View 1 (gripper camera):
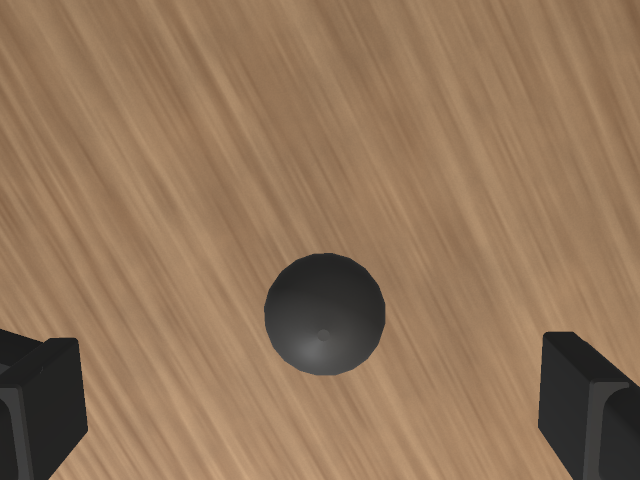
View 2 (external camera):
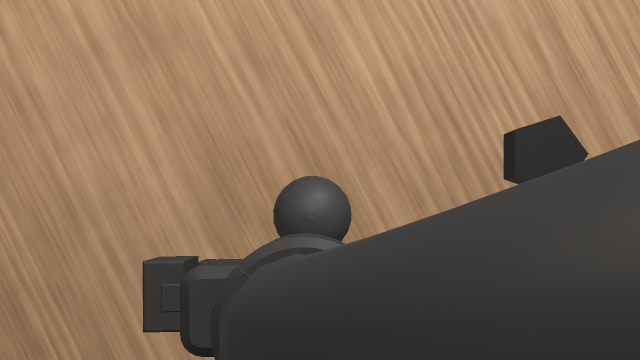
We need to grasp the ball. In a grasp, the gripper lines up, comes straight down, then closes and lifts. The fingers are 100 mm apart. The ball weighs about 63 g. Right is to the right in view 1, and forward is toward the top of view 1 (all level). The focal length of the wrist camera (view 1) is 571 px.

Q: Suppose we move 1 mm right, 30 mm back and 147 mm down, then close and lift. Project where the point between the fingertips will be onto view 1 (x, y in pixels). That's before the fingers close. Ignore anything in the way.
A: (325, 306)

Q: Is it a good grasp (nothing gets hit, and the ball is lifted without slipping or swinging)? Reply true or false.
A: true

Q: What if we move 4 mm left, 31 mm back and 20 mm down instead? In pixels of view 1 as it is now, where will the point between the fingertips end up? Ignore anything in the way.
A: (296, 458)

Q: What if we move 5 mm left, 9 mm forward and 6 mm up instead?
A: (284, 356)

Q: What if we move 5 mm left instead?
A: (285, 382)

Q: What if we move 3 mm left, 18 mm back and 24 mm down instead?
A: (301, 408)
